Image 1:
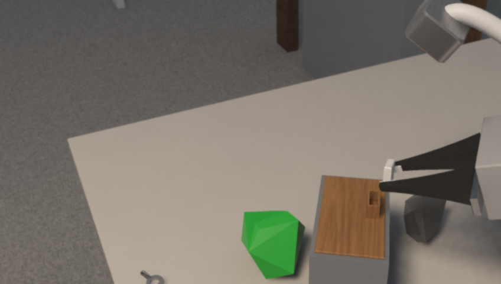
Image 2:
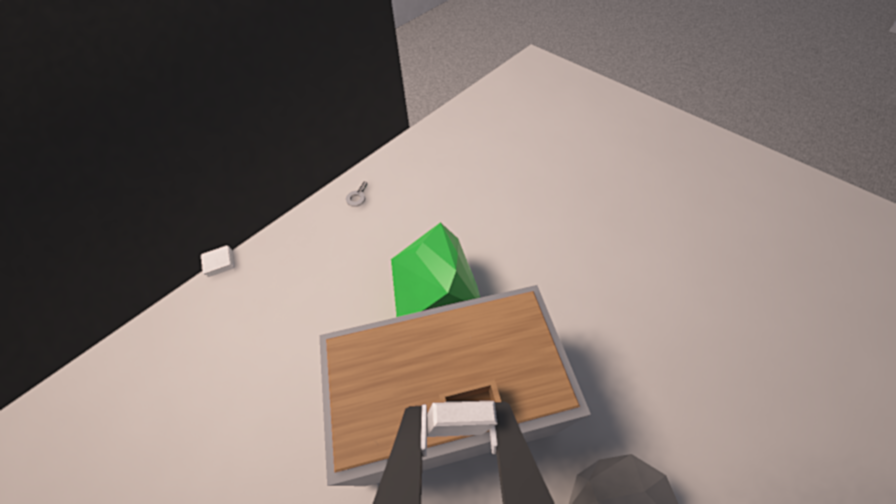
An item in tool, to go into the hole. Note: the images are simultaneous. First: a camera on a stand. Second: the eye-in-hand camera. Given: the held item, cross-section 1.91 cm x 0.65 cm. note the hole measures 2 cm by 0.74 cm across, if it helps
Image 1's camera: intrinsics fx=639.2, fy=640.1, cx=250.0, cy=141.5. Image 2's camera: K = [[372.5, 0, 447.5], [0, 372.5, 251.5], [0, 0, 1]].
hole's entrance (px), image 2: [470, 399]
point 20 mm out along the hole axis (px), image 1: [375, 180]
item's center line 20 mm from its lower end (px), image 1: [389, 164]
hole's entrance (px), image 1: [373, 198]
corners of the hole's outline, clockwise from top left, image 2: [444, 396], [490, 384], [496, 403], [448, 415]
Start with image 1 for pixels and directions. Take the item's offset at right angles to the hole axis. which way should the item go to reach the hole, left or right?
left
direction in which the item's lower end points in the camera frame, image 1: [0.00, 0.92, 0.39]
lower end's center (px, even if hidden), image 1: [387, 185]
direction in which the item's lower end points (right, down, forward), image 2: [-0.15, 0.56, 0.81]
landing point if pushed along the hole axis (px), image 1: [385, 205]
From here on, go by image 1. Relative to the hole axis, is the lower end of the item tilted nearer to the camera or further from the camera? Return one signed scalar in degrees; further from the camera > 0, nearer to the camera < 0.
-11
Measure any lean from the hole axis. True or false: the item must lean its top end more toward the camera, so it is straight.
True
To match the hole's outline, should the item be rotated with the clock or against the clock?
against
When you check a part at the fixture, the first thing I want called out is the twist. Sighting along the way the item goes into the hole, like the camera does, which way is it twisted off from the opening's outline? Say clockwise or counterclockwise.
clockwise
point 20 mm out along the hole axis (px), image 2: [471, 389]
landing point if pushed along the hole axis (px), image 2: [454, 433]
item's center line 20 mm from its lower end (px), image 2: [464, 413]
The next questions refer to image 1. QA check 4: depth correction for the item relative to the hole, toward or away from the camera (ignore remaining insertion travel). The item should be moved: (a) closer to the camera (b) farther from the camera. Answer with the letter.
b
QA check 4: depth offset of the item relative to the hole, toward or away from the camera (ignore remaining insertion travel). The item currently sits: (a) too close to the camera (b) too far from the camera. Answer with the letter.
a
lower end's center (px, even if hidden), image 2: [453, 426]
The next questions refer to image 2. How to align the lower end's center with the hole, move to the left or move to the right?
right
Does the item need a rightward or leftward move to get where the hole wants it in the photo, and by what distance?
Rightward, 6.6 mm
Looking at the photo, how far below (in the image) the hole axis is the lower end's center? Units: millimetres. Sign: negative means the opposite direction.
12.8
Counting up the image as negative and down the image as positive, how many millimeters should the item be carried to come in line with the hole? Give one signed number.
-12.8 mm
